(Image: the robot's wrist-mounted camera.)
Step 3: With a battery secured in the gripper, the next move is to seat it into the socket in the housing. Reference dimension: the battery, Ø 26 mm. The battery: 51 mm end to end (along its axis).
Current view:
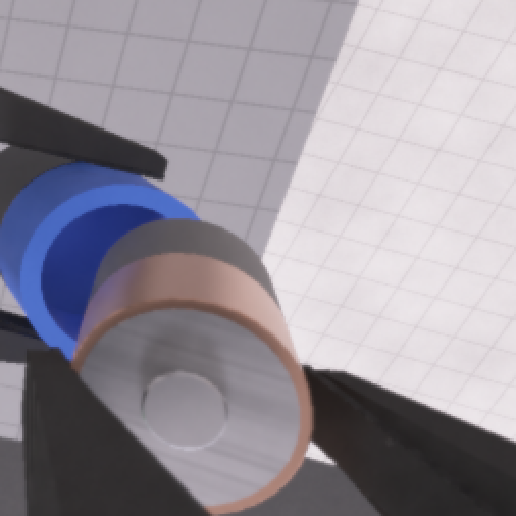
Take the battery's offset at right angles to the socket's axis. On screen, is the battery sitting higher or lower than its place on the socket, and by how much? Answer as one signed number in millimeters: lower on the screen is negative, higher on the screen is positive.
+2.7 mm
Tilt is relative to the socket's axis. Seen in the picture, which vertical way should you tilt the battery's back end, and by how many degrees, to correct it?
Down, 1.9°
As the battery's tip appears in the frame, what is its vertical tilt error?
Tip tilted down
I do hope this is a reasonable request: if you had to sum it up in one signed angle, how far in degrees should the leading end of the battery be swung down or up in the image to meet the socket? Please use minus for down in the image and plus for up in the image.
+1.9°
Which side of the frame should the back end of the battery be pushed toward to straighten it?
Right
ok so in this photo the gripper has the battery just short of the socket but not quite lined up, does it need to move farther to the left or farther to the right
farther to the left
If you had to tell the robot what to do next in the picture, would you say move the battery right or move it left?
I'd say move it left.
